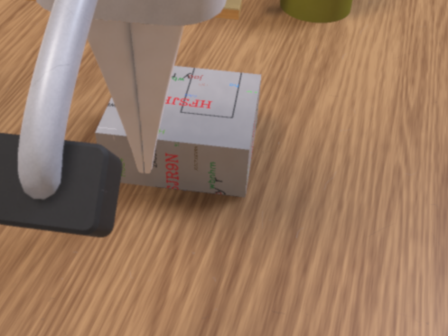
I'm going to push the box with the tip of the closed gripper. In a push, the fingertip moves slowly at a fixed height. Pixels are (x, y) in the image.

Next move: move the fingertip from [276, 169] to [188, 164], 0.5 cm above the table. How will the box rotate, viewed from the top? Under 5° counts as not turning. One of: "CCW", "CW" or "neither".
CW
